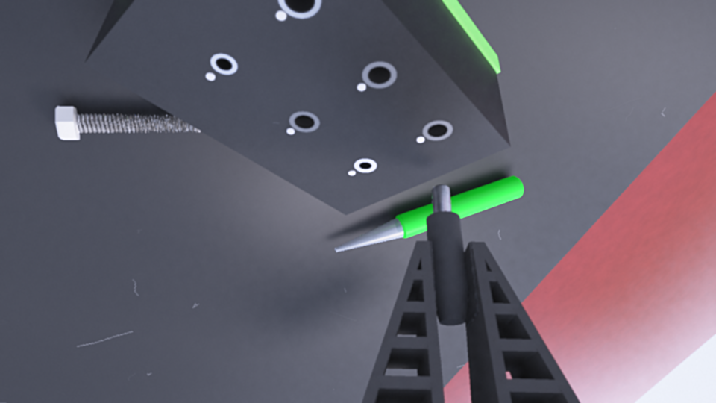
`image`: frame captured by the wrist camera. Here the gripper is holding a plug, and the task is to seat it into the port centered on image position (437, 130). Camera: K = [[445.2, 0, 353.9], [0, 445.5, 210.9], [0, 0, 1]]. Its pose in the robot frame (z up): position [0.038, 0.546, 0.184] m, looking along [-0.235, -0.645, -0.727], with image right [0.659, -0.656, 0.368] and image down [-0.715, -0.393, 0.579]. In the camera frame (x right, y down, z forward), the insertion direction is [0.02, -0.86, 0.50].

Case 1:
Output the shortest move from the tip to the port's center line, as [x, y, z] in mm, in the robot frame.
[8.3, 16.2, 5.0]
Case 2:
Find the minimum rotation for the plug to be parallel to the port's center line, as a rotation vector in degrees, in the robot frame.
[-1, 1, -1]
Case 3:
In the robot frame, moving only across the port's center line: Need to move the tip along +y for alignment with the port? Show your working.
Move right ≈ 0.7 mm, along [0.75, -0.48, 0.45]
Move farther from the camera ≈ -18.9 mm, along [-0.41, -0.88, -0.25]
y: 0.7 × -0.48 + -18.9 × -0.88 = 16.3 mm
=> Yes
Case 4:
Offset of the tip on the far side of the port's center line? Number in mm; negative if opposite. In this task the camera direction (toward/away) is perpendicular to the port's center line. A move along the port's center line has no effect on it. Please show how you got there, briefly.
Tip at [440, 187], port at [437, 130]
Gap along the axis ≈ 6.9 mm
Pushed straight in, it lands at [438, 169]
Its miss has a component of 38.6 px farther from the camera
Scale that way ≈ 2.04 px/mm
Offset = 38.6 / 2.04 = 18.9 mm
=> 18.9
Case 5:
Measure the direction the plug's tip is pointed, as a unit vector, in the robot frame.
[0.53, 0.03, -0.85]
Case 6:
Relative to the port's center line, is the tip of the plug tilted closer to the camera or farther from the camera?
Closer
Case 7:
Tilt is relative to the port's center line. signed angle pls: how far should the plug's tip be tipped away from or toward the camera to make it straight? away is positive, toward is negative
+2°
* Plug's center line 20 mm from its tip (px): [445, 246]
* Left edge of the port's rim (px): [427, 131]
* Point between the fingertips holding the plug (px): [446, 252]
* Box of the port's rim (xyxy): [427, 123, 447, 137]
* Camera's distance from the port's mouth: 12.9 cm
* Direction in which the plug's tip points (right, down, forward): [0.02, -0.88, 0.48]
